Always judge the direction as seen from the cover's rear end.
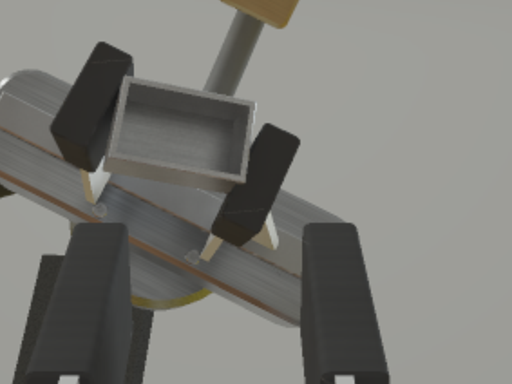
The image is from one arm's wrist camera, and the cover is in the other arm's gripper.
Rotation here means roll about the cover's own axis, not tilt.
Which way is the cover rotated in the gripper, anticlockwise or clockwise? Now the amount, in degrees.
clockwise, 17 degrees

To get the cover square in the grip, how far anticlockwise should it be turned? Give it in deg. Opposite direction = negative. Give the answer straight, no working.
17
